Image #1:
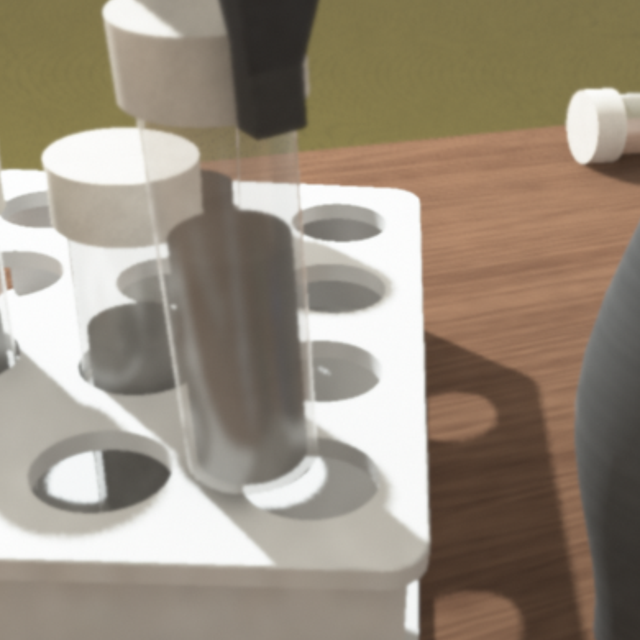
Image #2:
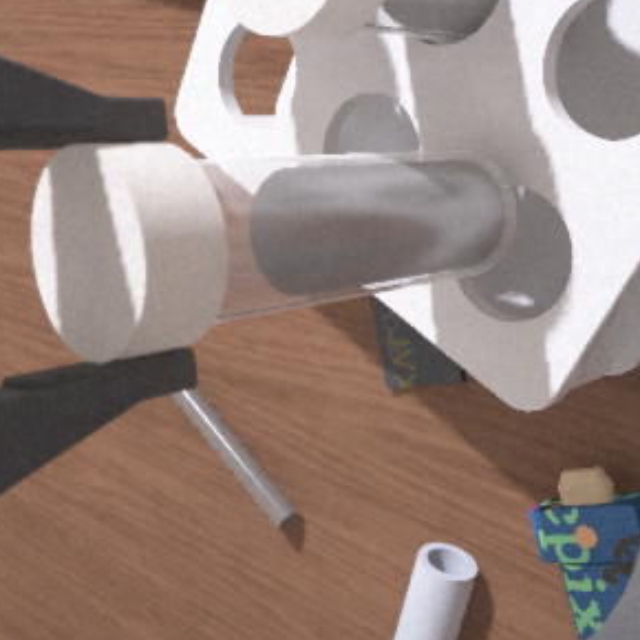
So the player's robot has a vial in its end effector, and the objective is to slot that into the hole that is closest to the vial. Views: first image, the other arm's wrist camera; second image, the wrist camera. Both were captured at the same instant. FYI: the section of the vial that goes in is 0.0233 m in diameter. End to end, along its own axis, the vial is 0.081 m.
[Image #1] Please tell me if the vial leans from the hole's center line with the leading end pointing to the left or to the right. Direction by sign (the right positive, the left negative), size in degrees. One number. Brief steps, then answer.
Leading end at [253, 457]
50 mm back along its center line: [226, 204]
If it were straight, that would be at [245, 200]
The difference has a component of 18.9 px to the left
At about 6.45 px/mm, that's 18.9 / 6.45 = 2.9 mm
Its rear end leans asin(2.9 / 50) = 3° that way, so its leading end points to the right
Final answer: 3
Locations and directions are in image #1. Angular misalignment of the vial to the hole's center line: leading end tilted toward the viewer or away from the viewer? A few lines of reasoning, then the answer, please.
If it were straight, the vial would be seen about 54° from end-on
It's seen about 53° from end-on
Its rear end leans 54 - 53 = 1° toward the viewer, so its leading end points away from the viewer
Final answer: Away
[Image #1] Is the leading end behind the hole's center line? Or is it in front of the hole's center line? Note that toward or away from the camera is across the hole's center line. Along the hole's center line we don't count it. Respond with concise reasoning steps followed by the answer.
Image #1: leading end at [253, 457], hole at [311, 476]
Image #2: leading end at [466, 213], hole at [508, 254]
Let g be the gap along the axis, d the offset away from image #1's camera, and s the offset to the right in image #1
s ≈ -10.3 mm
In image #1 it looks 3.5 mm out along the axis: 0.8 g + 0.6 d + 0.02 s = 3.5
In image #2 it looks 6.3 mm out along the axis: 0.51 g - 0.52 d - 0.69 s = 6.3
Solving: g = 2.0 mm, d = 3.5 mm
Final answer: Behind
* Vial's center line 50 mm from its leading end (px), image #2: [264, 235]
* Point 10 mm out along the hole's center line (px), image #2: [479, 259]
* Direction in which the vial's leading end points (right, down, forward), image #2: [0.74, -0.14, 0.66]
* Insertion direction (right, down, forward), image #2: [0.69, -0.14, 0.71]
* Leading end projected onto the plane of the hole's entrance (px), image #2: [471, 212]
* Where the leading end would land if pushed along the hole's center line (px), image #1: [253, 466]
